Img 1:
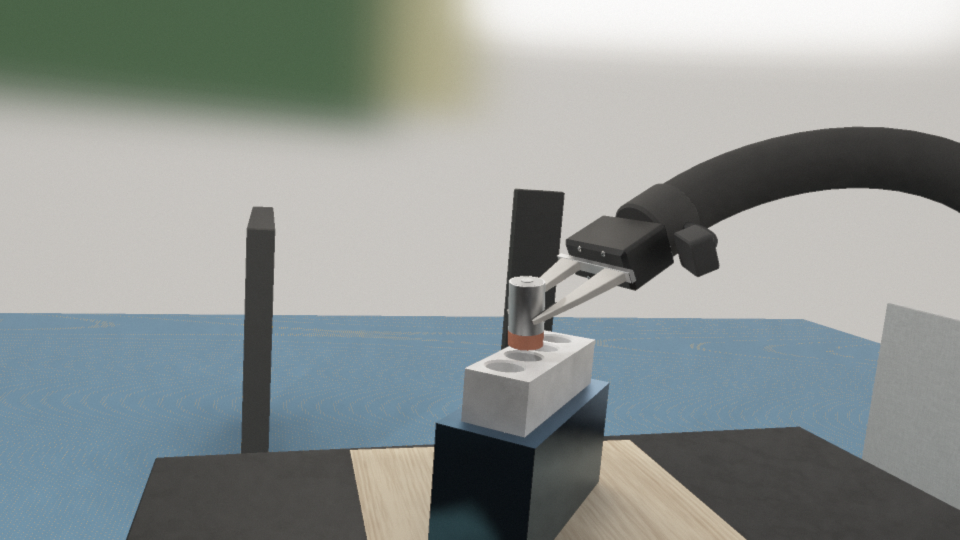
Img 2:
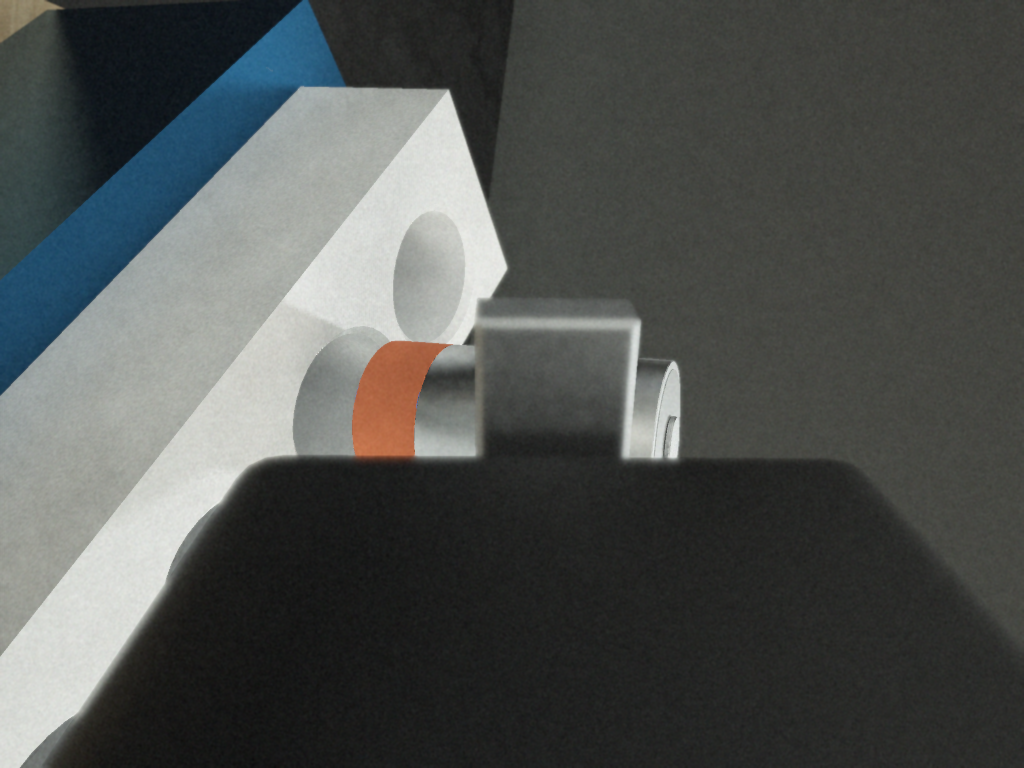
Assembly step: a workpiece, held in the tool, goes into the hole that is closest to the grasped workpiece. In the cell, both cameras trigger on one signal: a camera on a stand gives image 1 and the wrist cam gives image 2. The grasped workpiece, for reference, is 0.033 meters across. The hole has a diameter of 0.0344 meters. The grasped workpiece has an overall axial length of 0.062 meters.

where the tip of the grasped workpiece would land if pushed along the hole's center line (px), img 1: (524,355)
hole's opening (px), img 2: (352,408)
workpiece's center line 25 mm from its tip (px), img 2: (495,425)

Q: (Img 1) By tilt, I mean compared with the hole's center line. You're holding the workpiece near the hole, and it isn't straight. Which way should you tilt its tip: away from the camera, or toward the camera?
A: toward
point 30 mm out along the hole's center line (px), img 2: (464,437)
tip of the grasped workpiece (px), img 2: (392,414)
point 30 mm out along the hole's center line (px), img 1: (526,324)
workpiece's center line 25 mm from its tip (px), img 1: (526,318)

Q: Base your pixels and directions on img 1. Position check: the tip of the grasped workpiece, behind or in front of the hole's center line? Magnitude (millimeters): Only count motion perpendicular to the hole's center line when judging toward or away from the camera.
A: 0.9 mm in front

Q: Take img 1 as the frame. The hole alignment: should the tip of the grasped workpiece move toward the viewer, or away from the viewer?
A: away

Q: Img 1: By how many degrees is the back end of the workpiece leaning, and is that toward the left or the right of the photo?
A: 3°, toward the left.
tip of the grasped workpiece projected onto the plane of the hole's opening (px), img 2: (352,403)
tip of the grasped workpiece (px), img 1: (525,344)
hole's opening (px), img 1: (524,355)
